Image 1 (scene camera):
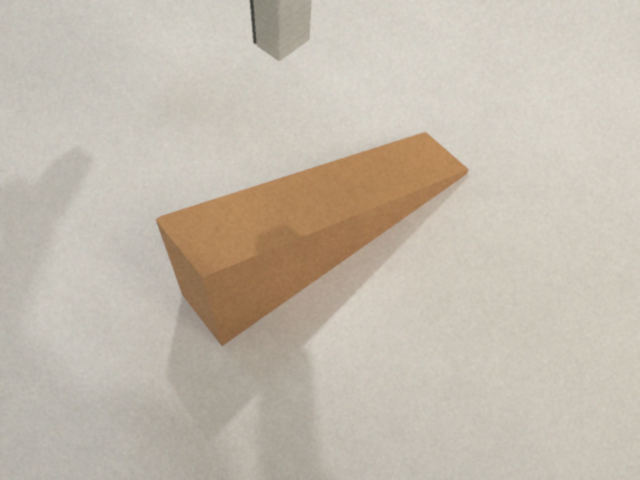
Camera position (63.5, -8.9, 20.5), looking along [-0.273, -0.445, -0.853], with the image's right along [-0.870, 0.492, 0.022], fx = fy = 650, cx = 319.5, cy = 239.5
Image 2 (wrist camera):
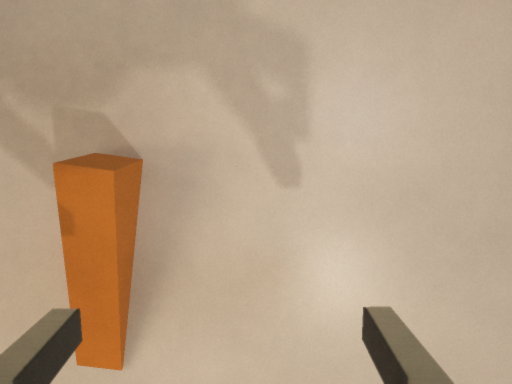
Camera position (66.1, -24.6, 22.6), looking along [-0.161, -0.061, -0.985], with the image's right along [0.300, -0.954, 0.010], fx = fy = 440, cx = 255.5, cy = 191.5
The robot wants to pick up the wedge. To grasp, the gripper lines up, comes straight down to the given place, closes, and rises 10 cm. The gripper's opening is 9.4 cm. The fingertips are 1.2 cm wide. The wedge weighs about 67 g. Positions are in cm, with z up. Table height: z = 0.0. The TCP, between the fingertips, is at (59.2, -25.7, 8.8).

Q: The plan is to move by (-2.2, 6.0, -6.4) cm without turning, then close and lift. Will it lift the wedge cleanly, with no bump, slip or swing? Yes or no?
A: Yes

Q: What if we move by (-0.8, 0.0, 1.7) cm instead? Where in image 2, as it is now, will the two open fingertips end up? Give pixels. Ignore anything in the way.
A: (52, 376) and (366, 374)

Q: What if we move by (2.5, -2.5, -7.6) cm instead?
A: (199, 222) and (387, 221)

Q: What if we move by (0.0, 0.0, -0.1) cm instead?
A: (82, 323) and (361, 321)

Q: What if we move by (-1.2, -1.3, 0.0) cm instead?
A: (109, 366) and (384, 364)

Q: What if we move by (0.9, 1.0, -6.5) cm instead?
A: (117, 237) and (315, 236)

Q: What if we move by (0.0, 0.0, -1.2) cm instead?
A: (93, 309) and (354, 307)

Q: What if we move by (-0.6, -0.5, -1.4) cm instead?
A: (104, 324) and (358, 322)
